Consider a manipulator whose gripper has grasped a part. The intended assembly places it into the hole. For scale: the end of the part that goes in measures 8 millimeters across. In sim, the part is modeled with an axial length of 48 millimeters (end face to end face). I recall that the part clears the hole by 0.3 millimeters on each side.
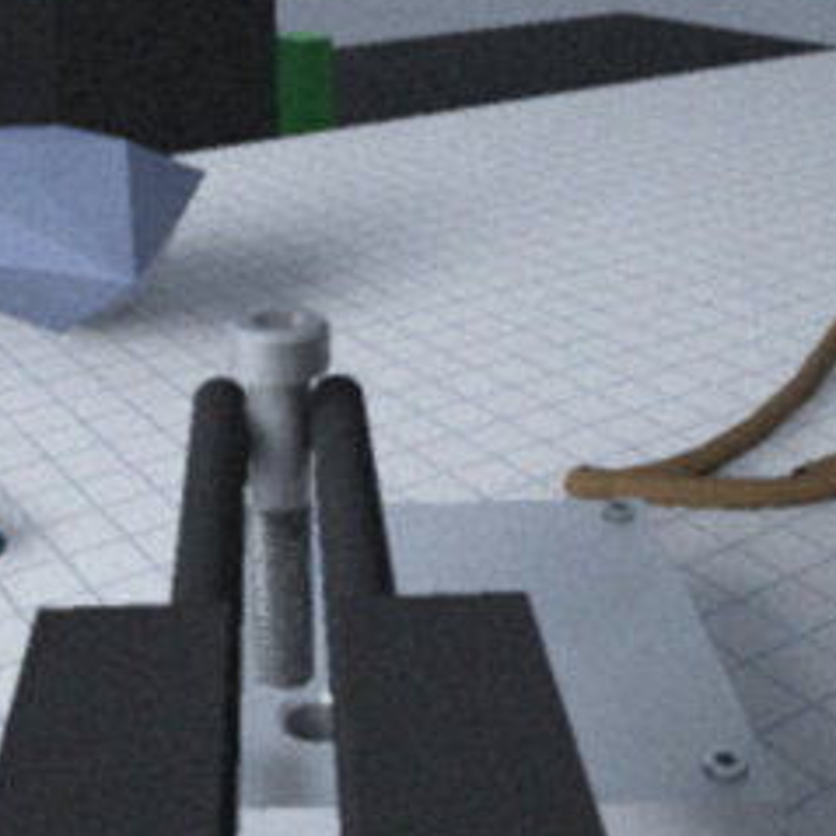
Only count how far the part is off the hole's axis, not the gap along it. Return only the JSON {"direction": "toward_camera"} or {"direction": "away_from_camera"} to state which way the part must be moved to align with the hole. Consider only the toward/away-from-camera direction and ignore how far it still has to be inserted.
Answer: {"direction": "away_from_camera"}
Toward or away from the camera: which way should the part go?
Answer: Away from the camera
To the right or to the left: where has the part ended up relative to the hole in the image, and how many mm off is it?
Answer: To the left, 4.1 mm
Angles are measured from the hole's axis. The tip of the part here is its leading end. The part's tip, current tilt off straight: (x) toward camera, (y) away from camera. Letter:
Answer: x
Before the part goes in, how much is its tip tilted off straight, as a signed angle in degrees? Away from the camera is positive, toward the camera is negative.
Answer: -2°
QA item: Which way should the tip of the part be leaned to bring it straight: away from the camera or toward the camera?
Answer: The tip should be leaned 2° away from the camera.
